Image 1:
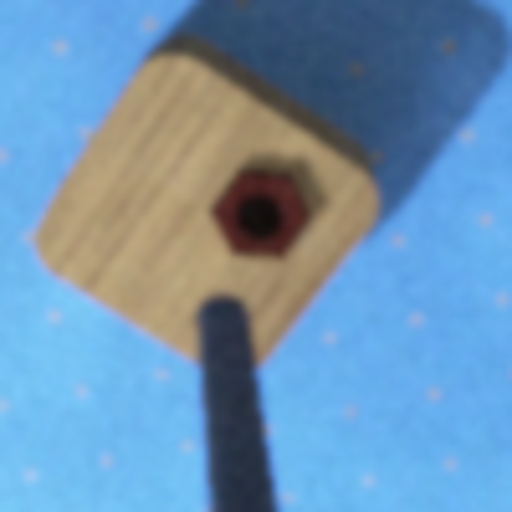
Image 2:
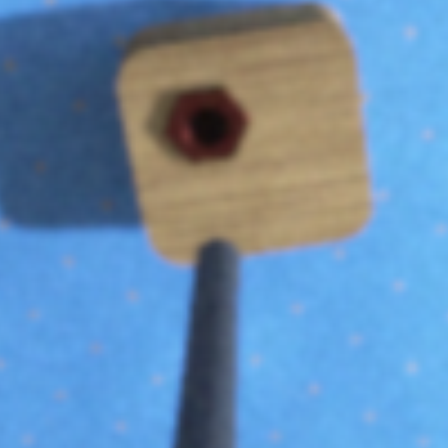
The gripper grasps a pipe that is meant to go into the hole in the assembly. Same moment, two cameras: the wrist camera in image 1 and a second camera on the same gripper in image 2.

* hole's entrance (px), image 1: (260, 217)
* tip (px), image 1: (222, 317)
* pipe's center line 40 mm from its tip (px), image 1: (239, 473)
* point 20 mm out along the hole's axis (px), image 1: (256, 261)
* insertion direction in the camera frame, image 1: [0.00, -0.27, 0.96]
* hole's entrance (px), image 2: (207, 127)
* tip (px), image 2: (218, 258)
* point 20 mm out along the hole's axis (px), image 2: (209, 167)
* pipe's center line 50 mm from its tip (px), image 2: (206, 418)
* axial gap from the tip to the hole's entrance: 47.2 mm
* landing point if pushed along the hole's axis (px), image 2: (210, 149)
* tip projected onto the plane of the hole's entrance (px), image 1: (238, 202)
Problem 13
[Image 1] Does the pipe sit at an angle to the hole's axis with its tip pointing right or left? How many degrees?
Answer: left, 6 degrees
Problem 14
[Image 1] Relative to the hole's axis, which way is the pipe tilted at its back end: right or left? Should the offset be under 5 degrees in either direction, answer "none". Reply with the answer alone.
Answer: right
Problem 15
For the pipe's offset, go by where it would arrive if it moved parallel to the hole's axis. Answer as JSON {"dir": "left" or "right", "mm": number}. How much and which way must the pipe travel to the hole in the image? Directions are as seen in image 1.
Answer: {"dir": "right", "mm": 4.2}
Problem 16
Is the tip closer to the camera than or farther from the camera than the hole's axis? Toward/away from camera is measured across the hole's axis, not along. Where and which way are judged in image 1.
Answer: closer
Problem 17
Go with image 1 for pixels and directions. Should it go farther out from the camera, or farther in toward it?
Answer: Farther out from the camera, 2.3 mm.
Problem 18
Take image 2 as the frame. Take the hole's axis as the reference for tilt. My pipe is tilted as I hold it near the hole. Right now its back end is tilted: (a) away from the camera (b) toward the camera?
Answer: b
